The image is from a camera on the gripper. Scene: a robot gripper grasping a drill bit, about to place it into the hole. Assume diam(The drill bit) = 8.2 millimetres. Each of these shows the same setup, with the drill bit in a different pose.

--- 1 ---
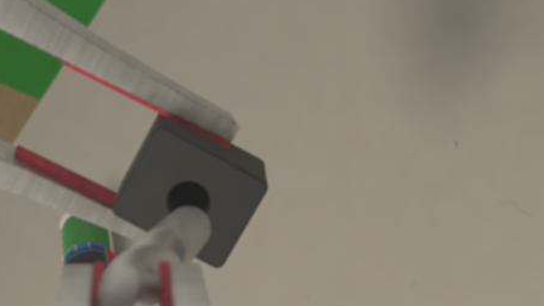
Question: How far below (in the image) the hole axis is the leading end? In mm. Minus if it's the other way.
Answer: -1.1
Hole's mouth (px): (188, 202)
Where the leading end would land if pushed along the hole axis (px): (192, 197)
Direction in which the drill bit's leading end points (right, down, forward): [0.16, -0.15, 0.98]

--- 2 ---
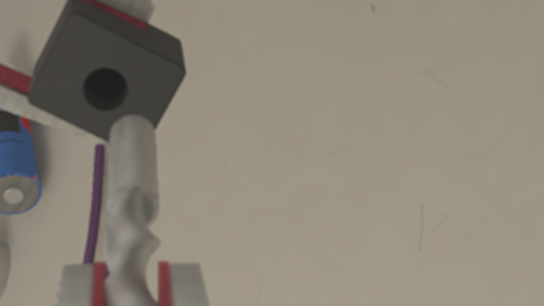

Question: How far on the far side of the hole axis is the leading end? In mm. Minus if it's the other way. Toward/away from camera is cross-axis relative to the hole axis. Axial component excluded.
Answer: +0.8
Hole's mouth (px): (105, 89)
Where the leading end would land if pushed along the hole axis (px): (131, 93)
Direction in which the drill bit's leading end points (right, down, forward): [0.00, -0.45, 0.89]

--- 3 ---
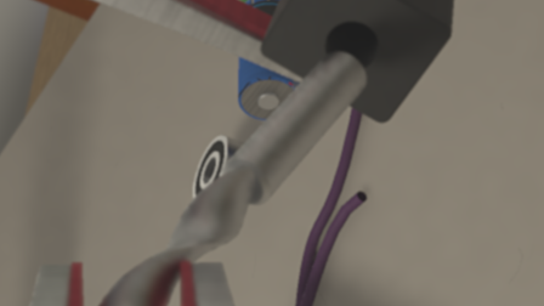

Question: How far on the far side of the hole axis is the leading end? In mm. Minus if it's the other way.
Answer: +1.3
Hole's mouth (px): (351, 46)
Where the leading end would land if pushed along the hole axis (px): (349, 53)
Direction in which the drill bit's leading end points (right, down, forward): [0.56, -0.60, 0.57]

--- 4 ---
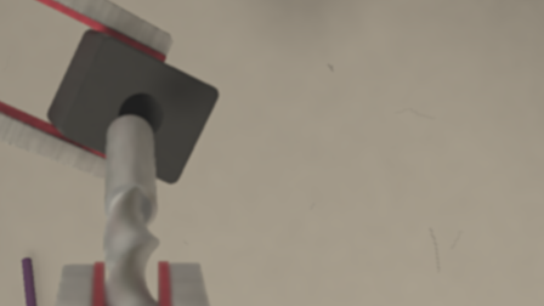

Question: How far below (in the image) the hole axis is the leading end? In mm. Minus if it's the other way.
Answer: +1.0
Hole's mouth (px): (140, 116)
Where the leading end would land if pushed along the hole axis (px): (111, 122)
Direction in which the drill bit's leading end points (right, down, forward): [-0.01, -0.45, 0.89]

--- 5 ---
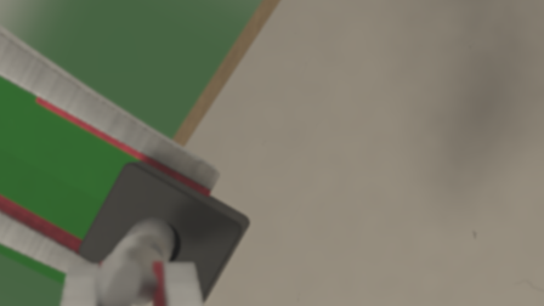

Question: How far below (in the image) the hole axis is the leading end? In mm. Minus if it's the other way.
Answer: -1.4
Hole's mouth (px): (157, 244)
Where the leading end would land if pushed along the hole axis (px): (158, 236)
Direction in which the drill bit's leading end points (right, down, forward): [0.07, -0.11, 0.99]
